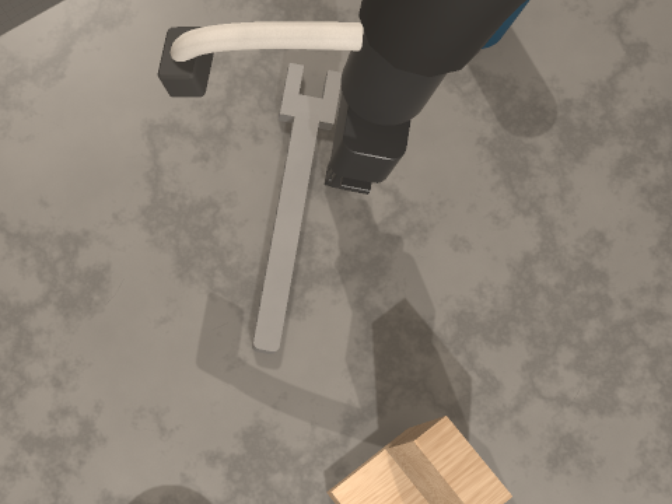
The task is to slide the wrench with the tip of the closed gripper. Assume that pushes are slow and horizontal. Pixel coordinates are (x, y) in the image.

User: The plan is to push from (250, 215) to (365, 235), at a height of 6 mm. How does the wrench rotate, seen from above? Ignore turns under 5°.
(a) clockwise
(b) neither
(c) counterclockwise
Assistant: c
